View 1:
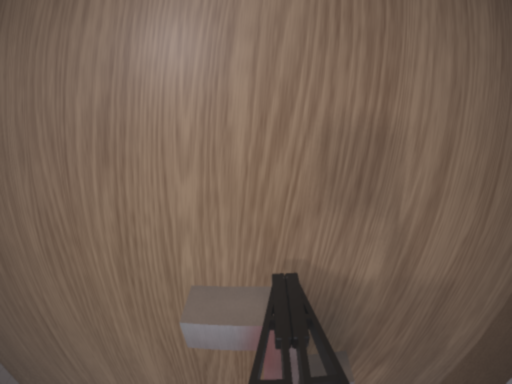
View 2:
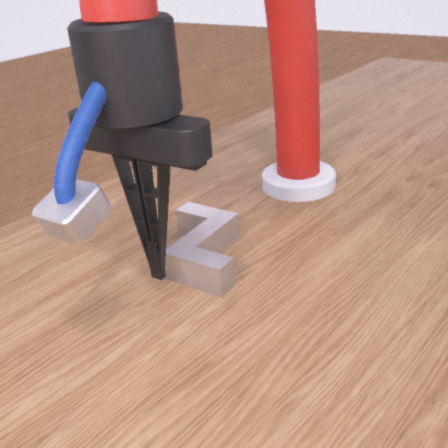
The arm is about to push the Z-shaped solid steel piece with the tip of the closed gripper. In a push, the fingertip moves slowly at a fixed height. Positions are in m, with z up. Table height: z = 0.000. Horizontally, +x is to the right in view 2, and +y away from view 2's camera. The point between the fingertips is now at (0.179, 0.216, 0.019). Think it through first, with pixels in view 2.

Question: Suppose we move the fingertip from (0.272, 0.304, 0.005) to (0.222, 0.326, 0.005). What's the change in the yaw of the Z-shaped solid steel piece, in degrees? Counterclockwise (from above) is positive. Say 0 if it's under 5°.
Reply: Center of mass: (203, 244)
Path: (258, 236) to (210, 229)
Looking along the push, its line passes 0.048 m right of the center of mass.
Pushing on the right turns it counterclockwise.
Answer: 25
